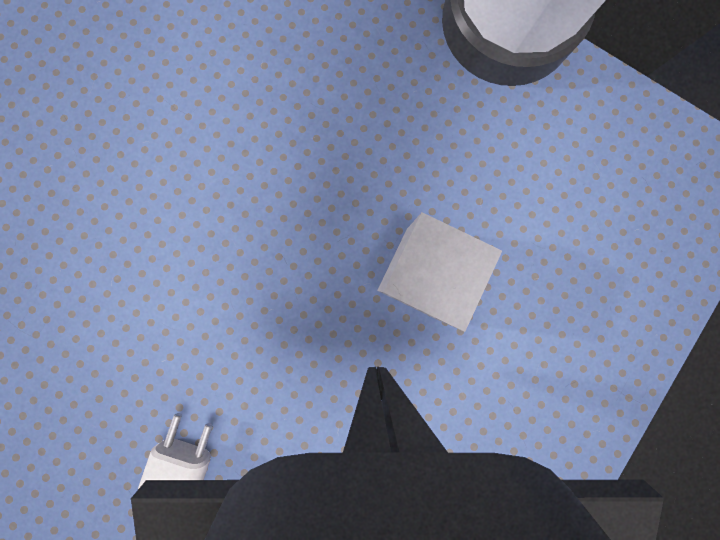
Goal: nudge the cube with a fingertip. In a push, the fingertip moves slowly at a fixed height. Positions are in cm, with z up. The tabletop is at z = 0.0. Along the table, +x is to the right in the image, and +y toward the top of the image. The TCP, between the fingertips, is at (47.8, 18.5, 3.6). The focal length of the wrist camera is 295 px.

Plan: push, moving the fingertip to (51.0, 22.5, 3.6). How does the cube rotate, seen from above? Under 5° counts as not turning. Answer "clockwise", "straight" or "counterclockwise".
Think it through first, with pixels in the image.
The push goes from (376, 370) to (439, 291).
In the image, it goes mostly up.
The center of mass is at (431, 273). Projected to the push's height, it's at (438, 272).
The push's line passes right of the center of mass.
Pushing up, right of the center of mass, turns it counterclockwise.
Answer: counterclockwise

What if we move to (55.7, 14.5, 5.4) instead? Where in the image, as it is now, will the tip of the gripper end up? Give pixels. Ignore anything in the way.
(560, 476)

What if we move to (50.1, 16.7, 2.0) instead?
(415, 395)

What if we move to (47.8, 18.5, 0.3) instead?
(373, 355)

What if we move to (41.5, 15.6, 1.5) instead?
(263, 412)

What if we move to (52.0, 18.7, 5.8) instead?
(475, 380)

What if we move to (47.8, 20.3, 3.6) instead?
(376, 335)
